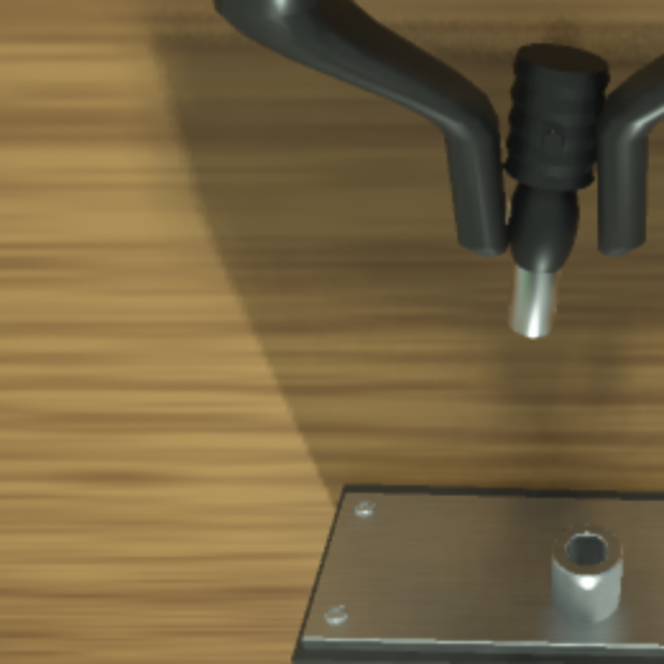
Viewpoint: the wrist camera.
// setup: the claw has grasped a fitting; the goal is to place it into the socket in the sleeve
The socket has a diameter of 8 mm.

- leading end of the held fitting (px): [530, 324]
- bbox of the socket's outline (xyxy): [566, 534, 607, 565]
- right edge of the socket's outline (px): [607, 549]
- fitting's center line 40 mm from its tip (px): [562, 67]
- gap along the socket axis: 5.06 cm
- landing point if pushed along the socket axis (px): [536, 537]

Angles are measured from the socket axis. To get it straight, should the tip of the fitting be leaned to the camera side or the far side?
Lean it 3° to the far side.

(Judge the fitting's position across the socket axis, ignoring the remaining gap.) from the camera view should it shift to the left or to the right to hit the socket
to the right

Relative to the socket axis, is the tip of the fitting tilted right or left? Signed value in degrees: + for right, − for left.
-7

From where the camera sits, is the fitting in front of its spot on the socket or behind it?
behind

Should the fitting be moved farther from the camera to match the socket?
No
